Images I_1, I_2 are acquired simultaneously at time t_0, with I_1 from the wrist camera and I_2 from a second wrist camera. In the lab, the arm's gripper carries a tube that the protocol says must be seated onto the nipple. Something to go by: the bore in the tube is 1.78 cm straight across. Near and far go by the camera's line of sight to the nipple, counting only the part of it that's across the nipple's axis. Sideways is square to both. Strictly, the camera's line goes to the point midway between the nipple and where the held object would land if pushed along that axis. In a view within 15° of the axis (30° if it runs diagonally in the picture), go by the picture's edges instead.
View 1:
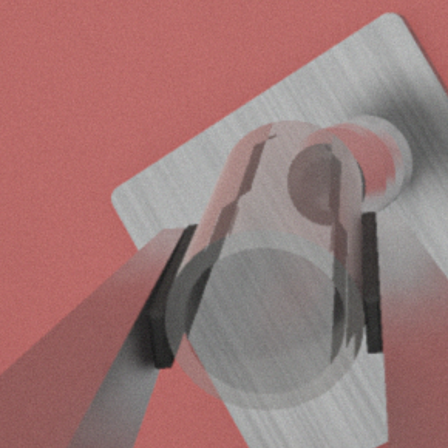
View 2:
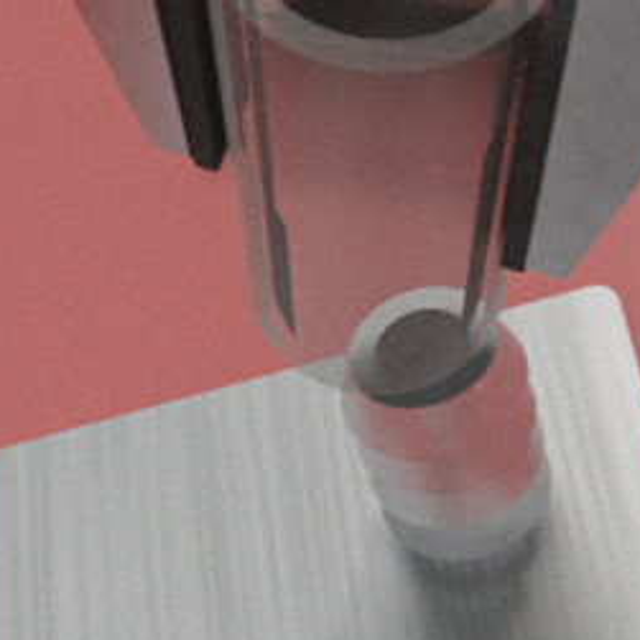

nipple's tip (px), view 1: (325, 184)
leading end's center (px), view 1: (291, 187)
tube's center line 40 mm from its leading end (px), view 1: (267, 310)
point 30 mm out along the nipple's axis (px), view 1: (244, 229)
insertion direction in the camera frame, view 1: [0.30, -0.10, 0.95]
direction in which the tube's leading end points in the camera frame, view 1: [-0.03, -0.25, 0.97]
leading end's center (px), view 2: (377, 276)
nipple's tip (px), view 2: (422, 346)
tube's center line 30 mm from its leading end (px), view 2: (383, 48)
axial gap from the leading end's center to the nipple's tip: 7.3 mm
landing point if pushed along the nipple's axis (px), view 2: (396, 334)
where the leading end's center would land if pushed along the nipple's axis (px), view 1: (308, 178)
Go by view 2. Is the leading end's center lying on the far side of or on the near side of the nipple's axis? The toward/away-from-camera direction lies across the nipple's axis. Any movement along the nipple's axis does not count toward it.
far side
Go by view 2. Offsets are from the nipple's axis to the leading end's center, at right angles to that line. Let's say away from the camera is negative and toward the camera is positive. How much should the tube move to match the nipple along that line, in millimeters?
+2.4 mm
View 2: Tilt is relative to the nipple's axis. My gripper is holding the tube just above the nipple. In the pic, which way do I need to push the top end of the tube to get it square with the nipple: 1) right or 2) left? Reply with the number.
2
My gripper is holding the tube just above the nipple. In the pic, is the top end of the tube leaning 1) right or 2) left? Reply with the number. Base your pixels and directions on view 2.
1
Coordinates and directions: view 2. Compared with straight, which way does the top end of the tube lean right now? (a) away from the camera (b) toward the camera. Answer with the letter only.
b
